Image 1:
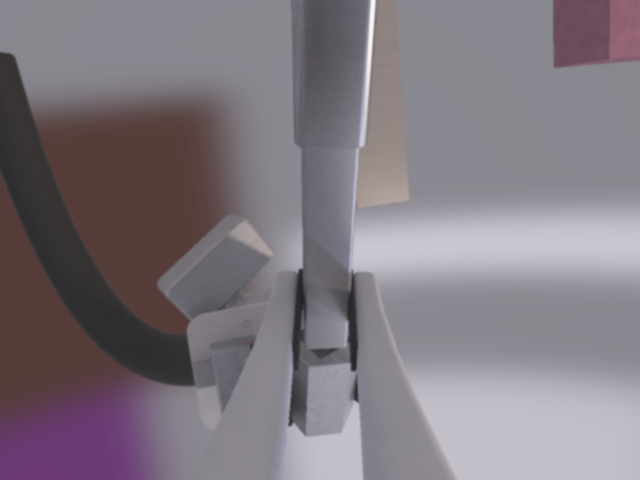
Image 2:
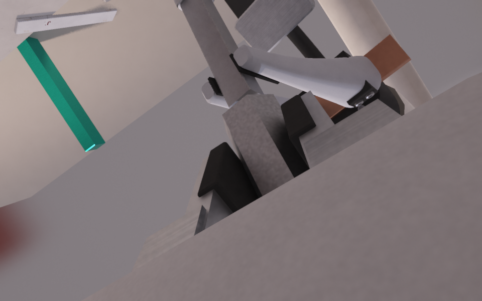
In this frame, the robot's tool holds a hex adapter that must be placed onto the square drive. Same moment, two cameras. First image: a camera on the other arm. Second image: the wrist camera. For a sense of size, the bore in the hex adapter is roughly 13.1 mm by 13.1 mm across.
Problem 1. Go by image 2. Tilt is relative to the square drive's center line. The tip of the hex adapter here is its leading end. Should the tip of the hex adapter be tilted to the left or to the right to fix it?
The tip should be tilted to the right.
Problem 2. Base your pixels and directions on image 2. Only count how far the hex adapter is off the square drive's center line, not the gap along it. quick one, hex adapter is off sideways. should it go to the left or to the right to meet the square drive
to the right
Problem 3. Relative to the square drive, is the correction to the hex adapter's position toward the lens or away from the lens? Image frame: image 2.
Away from the lens
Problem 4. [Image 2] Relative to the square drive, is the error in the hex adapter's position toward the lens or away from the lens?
Toward the lens
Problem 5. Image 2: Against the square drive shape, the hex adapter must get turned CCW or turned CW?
CCW
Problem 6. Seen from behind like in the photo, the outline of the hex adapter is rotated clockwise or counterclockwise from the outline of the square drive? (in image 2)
clockwise
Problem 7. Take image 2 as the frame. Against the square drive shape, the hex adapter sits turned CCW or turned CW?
CW
